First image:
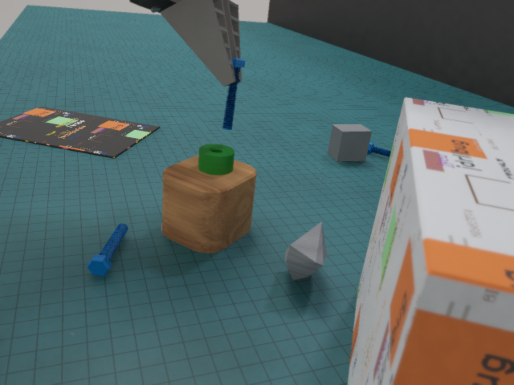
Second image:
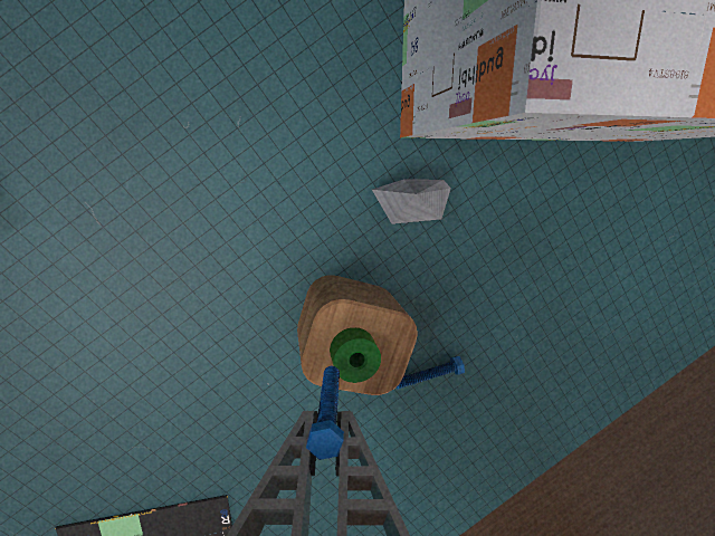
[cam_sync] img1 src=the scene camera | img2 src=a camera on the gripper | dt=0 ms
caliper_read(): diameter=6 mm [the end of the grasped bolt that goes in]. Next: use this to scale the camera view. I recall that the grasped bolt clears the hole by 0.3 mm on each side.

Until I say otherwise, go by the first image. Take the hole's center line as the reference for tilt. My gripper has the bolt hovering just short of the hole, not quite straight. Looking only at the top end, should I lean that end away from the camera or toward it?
Toward the camera.
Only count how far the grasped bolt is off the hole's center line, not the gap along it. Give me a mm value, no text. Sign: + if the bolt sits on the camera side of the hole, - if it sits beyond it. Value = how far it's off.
-11
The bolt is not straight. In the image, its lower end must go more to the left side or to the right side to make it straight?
right
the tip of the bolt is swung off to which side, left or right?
left
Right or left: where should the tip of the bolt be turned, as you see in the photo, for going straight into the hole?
right
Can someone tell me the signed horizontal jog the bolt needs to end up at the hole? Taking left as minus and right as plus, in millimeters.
-5 mm
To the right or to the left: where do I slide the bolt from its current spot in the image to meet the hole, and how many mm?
To the left, 5 mm
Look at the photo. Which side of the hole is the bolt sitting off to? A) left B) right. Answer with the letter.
B
